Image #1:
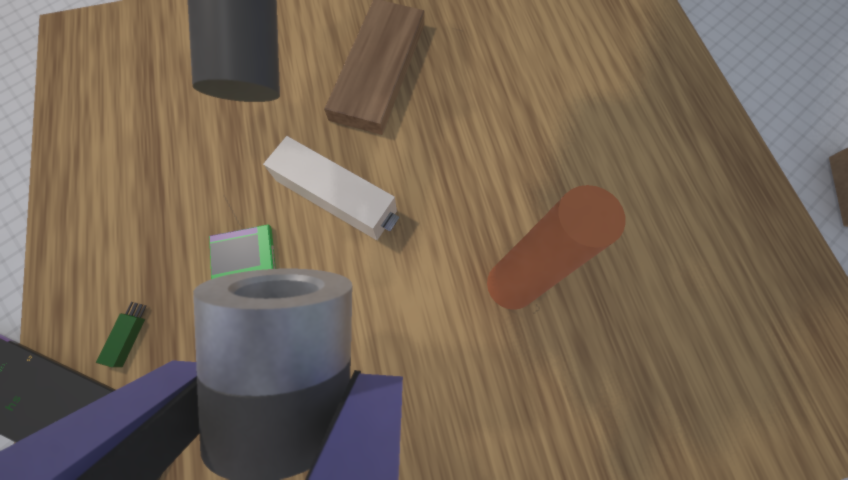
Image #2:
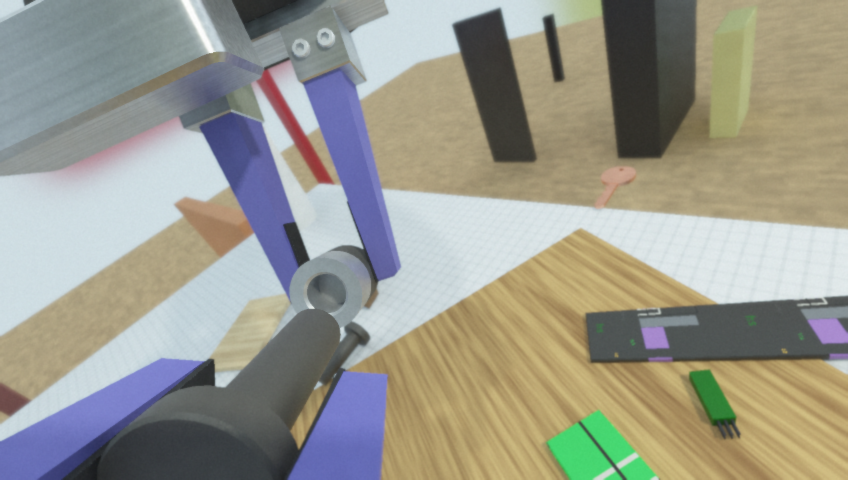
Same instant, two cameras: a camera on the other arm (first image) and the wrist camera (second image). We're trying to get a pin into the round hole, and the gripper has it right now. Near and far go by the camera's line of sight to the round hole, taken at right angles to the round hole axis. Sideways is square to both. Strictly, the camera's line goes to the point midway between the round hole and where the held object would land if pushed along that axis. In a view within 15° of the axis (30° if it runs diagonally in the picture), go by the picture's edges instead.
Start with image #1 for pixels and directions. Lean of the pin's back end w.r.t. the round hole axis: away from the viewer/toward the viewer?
Away
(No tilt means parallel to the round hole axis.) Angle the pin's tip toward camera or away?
away
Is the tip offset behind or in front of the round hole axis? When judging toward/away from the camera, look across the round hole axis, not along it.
Behind
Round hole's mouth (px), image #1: [278, 285]
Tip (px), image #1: [238, 91]
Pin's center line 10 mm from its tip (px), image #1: [234, 20]
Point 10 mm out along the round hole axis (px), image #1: [277, 219]
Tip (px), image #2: [314, 333]
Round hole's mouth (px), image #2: [325, 294]
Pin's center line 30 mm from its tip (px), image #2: [248, 421]
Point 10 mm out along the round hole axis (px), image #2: [312, 305]
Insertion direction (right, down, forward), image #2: [0.09, -0.15, 0.99]
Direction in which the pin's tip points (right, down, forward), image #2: [0.03, -0.17, 0.98]
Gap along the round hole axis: 28.3 mm
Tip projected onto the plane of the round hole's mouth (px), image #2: [350, 296]
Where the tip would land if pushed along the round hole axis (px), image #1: [242, 277]
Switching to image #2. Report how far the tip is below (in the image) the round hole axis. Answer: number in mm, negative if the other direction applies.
+0.3
